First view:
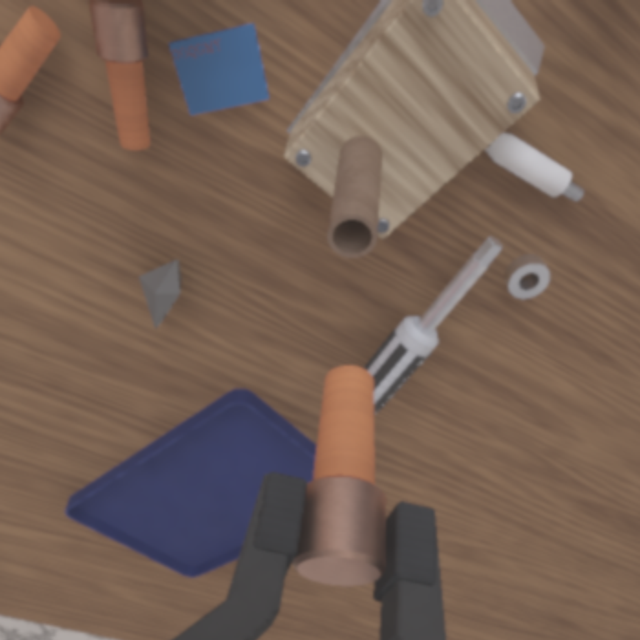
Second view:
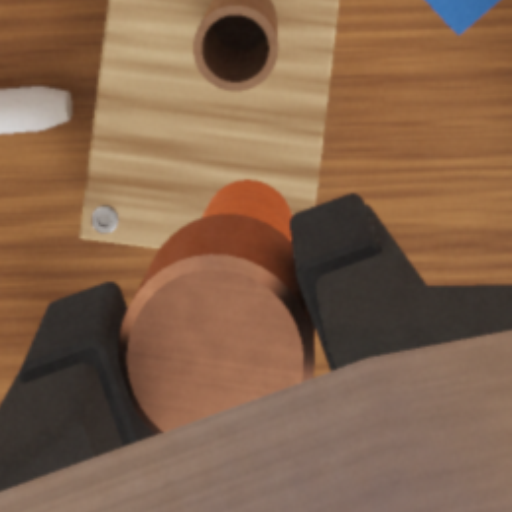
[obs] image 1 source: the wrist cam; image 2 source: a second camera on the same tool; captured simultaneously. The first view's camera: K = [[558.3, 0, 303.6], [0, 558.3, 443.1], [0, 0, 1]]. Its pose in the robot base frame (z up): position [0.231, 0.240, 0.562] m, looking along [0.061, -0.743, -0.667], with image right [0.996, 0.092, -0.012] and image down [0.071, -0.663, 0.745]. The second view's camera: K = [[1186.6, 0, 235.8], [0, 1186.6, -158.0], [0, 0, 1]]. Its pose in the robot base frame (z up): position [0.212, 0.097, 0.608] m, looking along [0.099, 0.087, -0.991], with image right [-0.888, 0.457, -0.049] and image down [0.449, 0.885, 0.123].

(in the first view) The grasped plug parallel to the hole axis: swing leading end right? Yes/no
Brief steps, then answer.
Leading end at x=349, y=381
30 mm back along its center line: x=342, y=496
If it were straight, that would be at x=339, y=493
The difference has a component of 4.0 px right
At about 4.9 px/mm, that's 4.0 / 4.9 = 0.8 mm
Its back end leans asin(0.8 / 30) = 2° that way, so its leading end points left
Answer: Yes
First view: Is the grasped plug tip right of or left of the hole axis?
Right
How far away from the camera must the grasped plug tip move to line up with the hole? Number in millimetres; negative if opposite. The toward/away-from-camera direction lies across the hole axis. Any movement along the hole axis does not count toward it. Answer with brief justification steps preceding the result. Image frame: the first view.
Leading end at x=349, y=381, hole at x=352, y=237
Gap along the axis ≈ 73.2 mm
Pushed straight in, it lands at x=365, y=201
Its miss has a component of 36.1 px towards the camera
Scale that way ≈ 2.84 px/mm
Offset = 36.1 / 2.84 = 12.7 mm
Answer: +12.7
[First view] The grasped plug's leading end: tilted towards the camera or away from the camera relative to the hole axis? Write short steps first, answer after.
If it were straight, the grasped plug would be seen about 49° from end-on
It's seen about 51° from end-on
Its back end leans 51 - 49 = 2° away from the camera, so its leading end points towards the camera
Answer: Towards
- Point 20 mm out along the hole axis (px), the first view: x=347, y=276
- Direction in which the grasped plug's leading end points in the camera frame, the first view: [0.09, -0.84, 0.53]
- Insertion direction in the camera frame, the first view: [0.11, -0.82, 0.56]
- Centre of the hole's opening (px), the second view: x=235, y=48
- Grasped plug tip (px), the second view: x=248, y=224
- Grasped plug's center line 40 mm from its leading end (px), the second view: x=220, y=335
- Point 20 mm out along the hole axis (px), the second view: x=231, y=64
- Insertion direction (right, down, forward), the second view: [0.03, 0.04, 1.00]
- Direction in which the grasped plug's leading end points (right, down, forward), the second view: [0.08, 0.06, 1.00]
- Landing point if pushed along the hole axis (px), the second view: x=256, y=115
